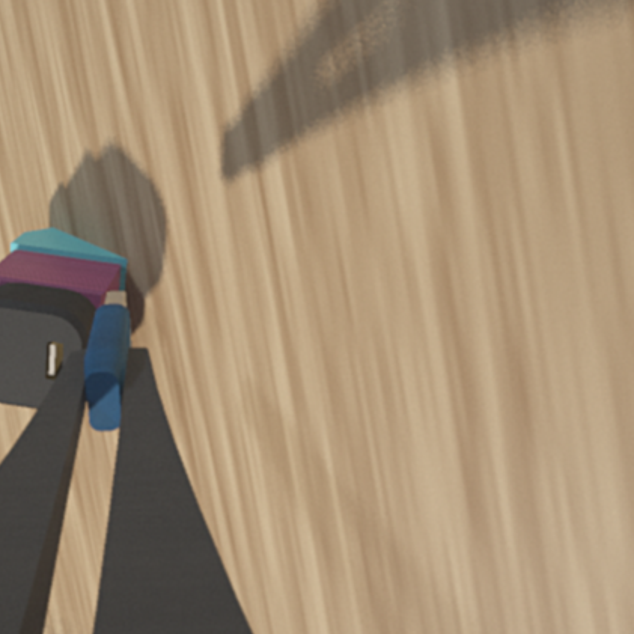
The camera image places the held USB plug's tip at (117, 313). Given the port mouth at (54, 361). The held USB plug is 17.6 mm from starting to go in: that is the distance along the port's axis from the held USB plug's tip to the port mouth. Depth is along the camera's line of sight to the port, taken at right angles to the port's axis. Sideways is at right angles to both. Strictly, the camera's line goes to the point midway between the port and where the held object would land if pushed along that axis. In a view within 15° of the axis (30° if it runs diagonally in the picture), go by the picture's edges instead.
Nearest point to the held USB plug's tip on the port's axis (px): (35, 392)
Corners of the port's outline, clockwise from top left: (47, 341), (63, 343), (61, 381), (45, 379)
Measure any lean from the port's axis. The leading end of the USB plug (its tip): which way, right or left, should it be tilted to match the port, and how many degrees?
Right, 7°
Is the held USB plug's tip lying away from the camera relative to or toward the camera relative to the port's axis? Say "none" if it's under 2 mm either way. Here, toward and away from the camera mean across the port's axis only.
Toward
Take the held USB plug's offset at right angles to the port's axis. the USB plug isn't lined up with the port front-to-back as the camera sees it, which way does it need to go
back, away from the camera
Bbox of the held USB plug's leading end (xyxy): [106, 290, 128, 335]
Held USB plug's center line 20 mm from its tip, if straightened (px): (100, 349)
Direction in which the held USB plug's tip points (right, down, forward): [-0.04, -0.33, 0.94]
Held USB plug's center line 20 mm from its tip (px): (111, 351)
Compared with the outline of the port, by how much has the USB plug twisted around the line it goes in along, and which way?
Anticlockwise, 9°.
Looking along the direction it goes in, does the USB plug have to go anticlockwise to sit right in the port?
No
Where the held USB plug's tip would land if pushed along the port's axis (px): (130, 288)
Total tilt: 7°
